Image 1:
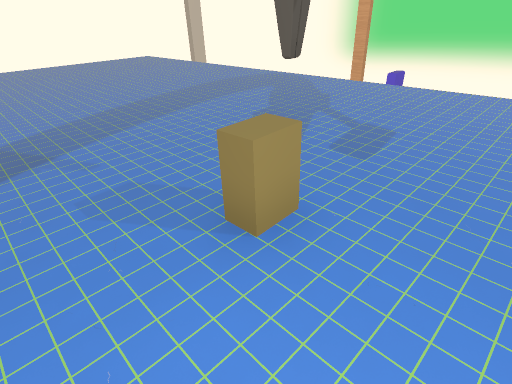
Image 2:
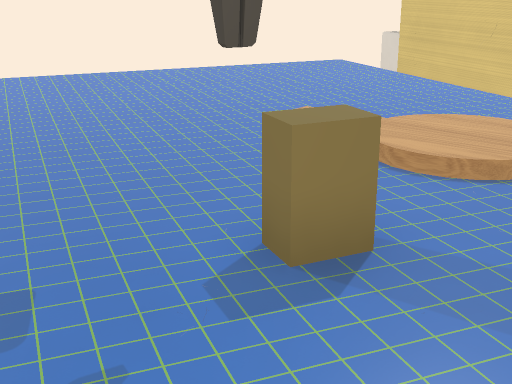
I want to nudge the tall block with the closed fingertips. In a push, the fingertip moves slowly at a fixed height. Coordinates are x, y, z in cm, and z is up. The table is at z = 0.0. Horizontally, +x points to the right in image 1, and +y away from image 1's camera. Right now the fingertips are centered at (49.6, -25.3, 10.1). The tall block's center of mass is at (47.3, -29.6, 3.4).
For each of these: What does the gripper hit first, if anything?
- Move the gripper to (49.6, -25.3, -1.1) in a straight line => The table
